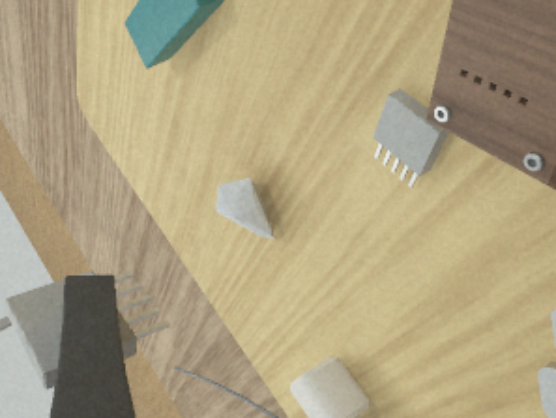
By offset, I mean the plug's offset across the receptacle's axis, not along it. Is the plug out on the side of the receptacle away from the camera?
Yes
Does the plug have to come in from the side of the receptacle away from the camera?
Yes
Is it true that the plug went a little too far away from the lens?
Yes
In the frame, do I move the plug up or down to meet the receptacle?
up
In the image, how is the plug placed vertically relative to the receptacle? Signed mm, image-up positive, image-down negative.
-4.3 mm
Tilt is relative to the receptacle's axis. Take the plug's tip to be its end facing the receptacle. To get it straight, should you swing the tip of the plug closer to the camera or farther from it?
closer
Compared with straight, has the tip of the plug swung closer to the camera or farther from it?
farther
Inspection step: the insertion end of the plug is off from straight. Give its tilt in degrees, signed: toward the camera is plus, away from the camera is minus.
-6°
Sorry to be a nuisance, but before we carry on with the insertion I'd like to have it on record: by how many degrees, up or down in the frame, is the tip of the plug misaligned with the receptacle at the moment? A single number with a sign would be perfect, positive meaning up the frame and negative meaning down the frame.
-8°
